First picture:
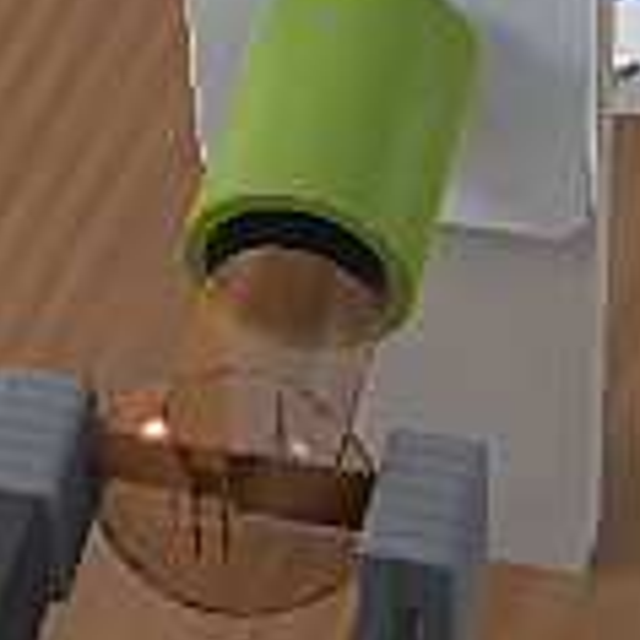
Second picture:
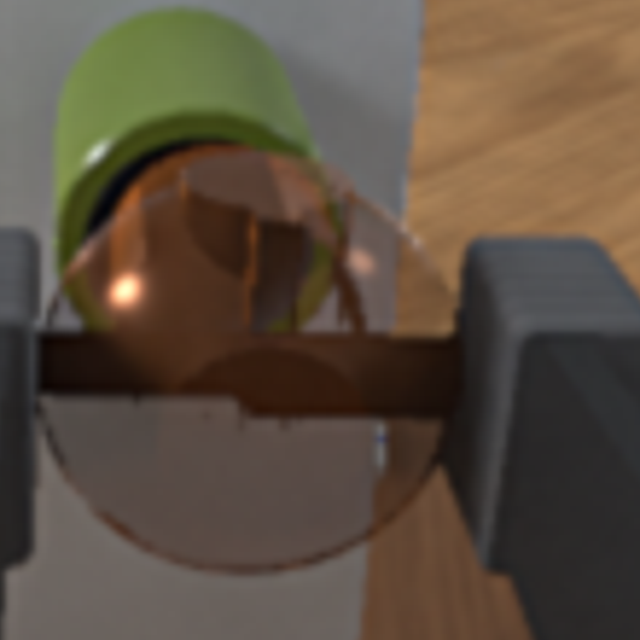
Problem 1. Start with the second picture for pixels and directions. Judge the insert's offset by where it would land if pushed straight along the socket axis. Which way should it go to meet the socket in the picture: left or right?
Left
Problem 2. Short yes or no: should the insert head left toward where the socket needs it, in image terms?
Yes
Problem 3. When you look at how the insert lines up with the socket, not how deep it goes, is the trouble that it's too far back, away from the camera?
No
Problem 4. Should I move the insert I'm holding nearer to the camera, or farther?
I should move it farther.
